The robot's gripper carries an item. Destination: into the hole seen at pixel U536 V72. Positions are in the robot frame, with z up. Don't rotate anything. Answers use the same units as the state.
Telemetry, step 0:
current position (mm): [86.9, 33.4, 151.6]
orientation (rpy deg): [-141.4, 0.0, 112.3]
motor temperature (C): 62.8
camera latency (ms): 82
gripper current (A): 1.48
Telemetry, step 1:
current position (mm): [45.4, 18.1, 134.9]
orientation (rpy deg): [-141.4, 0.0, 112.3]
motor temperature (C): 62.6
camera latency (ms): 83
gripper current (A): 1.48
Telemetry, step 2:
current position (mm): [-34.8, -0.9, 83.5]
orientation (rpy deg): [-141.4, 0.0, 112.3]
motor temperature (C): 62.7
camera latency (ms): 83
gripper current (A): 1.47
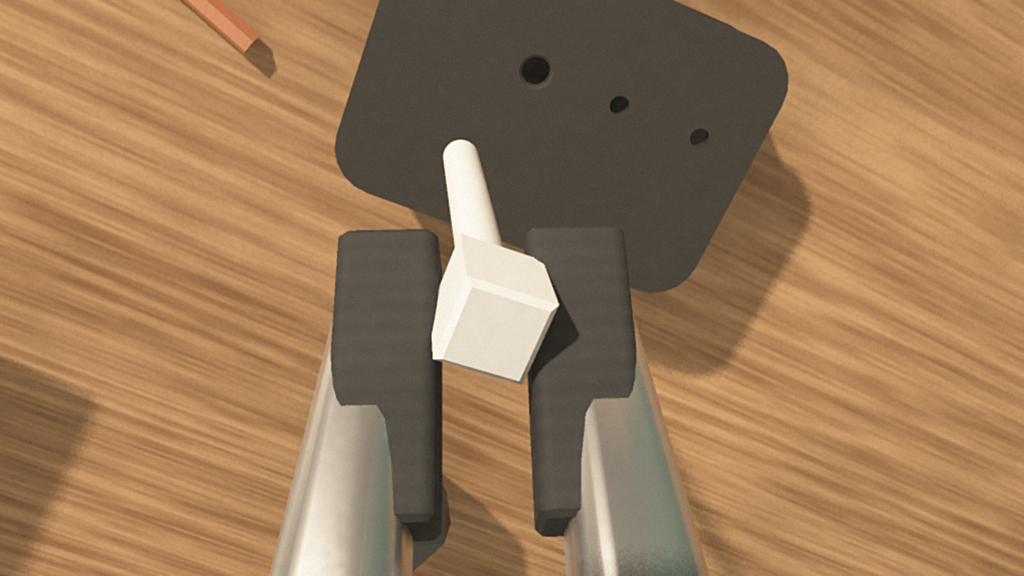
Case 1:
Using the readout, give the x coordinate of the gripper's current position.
-34.8 mm
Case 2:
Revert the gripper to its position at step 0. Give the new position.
[86.9, 33.4, 151.6]
